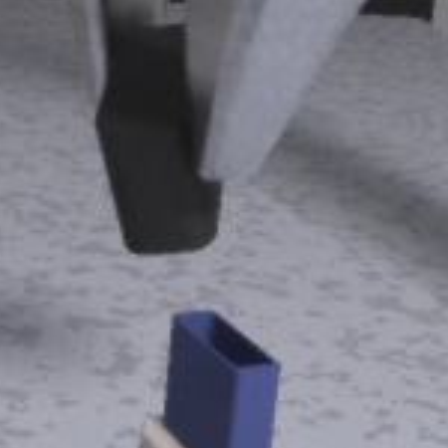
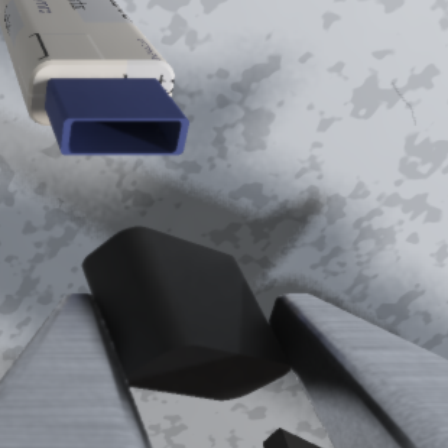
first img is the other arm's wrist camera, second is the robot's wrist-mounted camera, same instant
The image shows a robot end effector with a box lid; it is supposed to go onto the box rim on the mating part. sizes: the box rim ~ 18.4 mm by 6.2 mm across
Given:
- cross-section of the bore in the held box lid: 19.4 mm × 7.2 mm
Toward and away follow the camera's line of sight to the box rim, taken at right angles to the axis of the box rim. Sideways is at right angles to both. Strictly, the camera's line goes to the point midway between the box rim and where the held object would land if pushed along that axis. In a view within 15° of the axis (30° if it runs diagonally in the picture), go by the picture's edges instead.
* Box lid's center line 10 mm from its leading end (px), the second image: (189, 330)
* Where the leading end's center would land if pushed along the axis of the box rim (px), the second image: (123, 187)
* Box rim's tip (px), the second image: (124, 137)
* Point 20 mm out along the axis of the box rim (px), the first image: (240, 182)
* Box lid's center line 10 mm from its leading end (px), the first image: (162, 121)
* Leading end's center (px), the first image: (178, 195)
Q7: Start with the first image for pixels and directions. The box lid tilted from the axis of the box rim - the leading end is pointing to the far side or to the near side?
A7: Far side
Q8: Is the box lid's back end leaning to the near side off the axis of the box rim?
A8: Yes
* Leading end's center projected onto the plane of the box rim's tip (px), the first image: (165, 349)
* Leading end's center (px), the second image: (159, 261)
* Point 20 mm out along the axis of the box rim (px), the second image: (164, 209)
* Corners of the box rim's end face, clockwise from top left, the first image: (169, 313), (212, 309), (283, 366), (237, 372)
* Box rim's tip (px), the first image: (224, 338)
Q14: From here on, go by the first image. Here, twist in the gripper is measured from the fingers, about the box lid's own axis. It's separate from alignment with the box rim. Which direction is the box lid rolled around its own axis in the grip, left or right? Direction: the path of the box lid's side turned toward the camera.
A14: Left
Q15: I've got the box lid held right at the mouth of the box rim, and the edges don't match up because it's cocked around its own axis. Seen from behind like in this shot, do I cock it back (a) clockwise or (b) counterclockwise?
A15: b
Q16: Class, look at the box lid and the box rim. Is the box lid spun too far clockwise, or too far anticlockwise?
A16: clockwise
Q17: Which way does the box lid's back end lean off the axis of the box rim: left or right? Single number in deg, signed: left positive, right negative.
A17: 13
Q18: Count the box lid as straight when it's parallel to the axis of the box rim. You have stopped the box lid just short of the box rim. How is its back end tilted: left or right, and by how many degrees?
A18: Left, 13°
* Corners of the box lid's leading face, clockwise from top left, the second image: (71, 266), (130, 220), (243, 257), (184, 296)
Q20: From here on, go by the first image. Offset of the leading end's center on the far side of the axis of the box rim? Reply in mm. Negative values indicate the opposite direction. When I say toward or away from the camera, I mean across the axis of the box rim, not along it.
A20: -5.0
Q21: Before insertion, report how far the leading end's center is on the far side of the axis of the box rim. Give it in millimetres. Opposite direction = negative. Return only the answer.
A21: -5.0
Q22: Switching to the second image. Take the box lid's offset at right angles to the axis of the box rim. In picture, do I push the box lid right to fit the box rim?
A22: Yes
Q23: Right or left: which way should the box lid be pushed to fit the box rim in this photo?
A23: It should be pushed to the right.
